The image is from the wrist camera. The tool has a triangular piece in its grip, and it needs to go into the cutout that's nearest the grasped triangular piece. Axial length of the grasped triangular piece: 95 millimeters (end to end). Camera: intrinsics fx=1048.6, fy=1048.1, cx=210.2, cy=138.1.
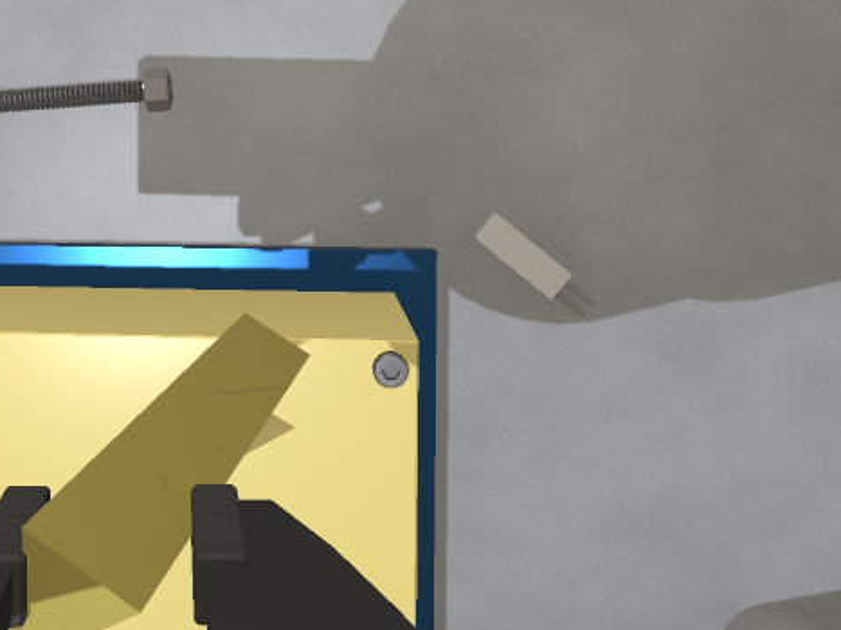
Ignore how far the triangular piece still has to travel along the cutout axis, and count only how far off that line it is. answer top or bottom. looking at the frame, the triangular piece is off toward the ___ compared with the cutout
top
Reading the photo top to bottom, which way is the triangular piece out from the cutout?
Toward the top
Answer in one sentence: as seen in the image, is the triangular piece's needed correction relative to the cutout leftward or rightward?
Its needed correction is leftward.
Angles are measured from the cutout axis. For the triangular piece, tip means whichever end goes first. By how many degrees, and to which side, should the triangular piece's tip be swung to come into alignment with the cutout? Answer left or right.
10 degrees, left
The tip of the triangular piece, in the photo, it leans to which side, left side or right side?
right
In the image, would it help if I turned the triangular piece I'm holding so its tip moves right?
No
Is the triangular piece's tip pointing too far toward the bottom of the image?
No
